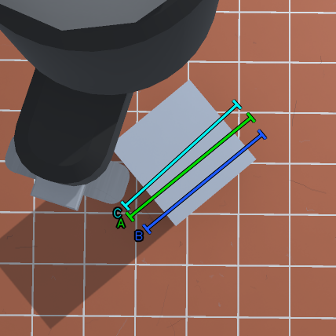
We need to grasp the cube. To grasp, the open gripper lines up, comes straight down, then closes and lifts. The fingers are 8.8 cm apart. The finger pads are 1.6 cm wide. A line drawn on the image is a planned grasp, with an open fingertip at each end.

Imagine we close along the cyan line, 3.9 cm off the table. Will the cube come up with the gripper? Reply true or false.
true
